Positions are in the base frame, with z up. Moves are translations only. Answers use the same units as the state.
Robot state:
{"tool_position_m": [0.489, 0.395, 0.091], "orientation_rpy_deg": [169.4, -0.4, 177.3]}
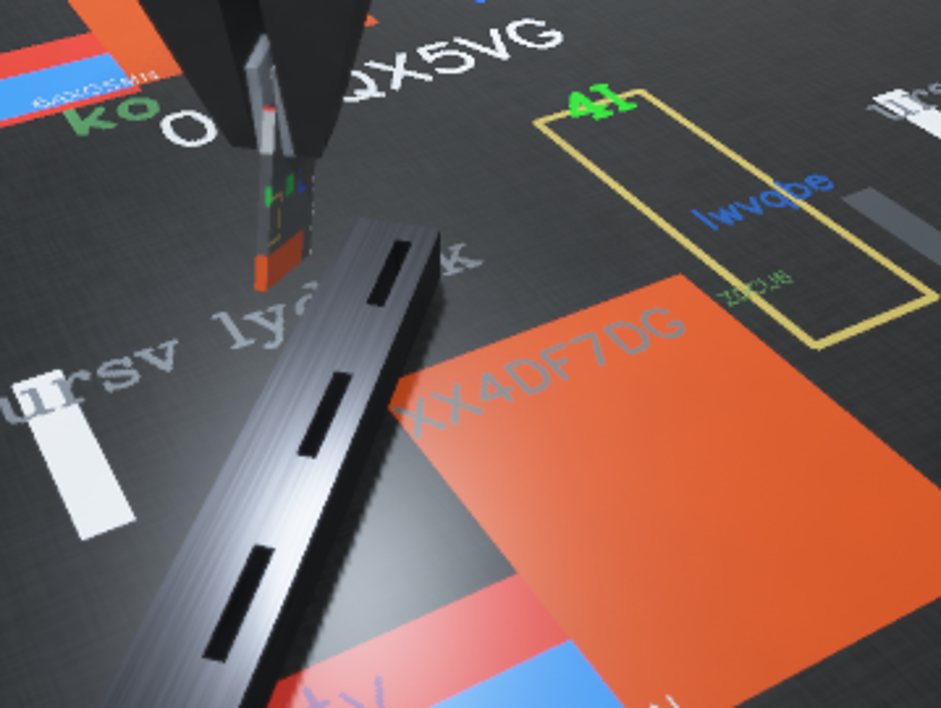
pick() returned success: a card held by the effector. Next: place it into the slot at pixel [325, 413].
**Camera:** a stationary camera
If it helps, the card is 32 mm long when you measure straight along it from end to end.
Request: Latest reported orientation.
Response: [169.4, -0.4, 177.3]
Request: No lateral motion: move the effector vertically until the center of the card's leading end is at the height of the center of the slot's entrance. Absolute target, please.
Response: [0.489, 0.395, 0.039]
